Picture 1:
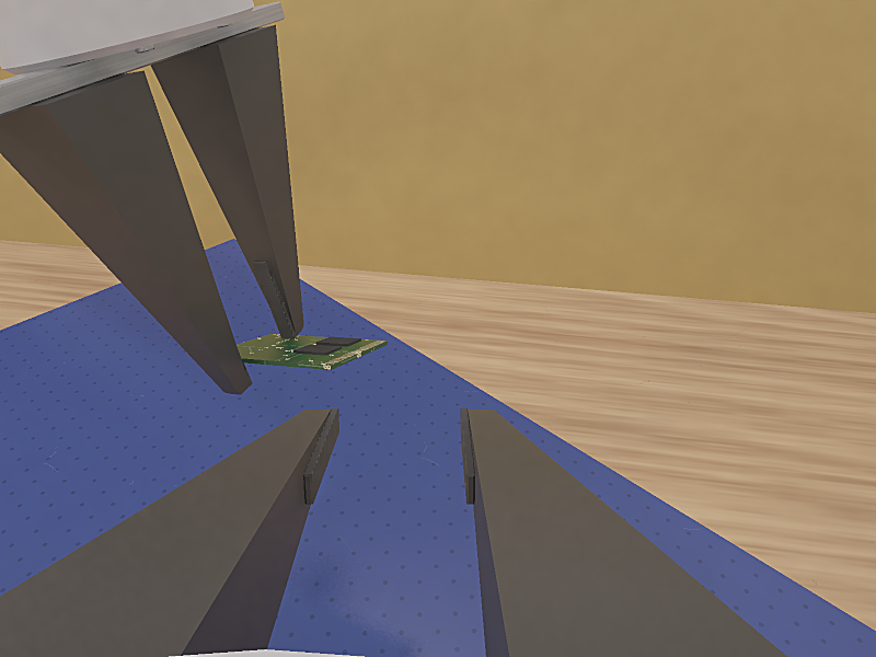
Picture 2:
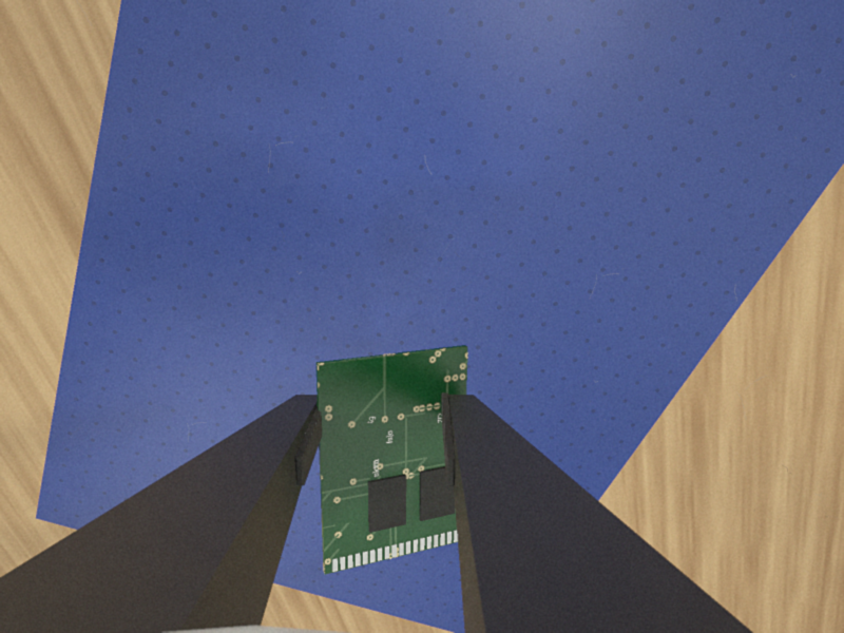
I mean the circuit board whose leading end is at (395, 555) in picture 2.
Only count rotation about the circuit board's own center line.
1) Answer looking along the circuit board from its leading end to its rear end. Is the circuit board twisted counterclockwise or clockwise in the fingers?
Clockwise

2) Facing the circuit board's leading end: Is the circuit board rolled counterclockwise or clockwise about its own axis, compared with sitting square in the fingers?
Clockwise

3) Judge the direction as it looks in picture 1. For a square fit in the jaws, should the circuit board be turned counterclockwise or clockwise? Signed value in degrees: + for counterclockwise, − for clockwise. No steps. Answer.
22
